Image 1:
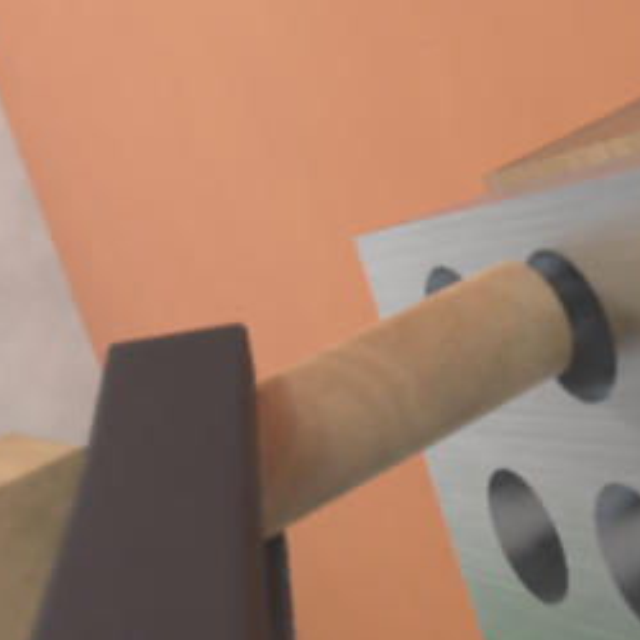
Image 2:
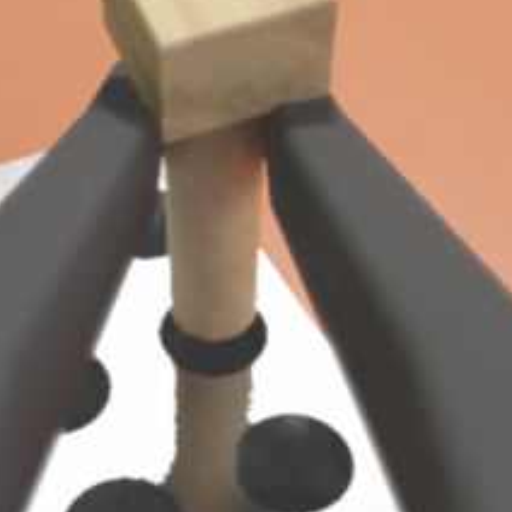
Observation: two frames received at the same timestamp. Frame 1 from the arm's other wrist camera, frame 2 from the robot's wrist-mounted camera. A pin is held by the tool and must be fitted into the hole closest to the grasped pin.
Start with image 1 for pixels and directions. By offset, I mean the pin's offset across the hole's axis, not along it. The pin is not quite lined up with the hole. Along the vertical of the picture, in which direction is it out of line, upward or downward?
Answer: Upward
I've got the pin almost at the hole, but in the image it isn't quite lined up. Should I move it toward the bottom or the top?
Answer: bottom
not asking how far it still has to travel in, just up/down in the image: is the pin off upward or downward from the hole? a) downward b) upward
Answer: b
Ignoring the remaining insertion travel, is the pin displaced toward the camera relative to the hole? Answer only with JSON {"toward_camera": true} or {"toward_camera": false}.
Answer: {"toward_camera": false}
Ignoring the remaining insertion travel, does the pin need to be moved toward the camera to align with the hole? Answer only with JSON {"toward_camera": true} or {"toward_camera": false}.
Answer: {"toward_camera": true}
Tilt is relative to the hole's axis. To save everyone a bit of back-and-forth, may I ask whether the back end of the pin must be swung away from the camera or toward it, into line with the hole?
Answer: Away
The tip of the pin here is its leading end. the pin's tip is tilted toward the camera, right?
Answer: no
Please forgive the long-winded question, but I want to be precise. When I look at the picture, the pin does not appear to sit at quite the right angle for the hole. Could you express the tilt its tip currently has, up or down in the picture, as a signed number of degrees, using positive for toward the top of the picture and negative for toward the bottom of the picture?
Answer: +6°
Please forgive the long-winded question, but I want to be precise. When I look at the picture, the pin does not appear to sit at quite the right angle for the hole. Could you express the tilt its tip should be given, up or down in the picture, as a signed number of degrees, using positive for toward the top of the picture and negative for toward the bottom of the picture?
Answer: -6°
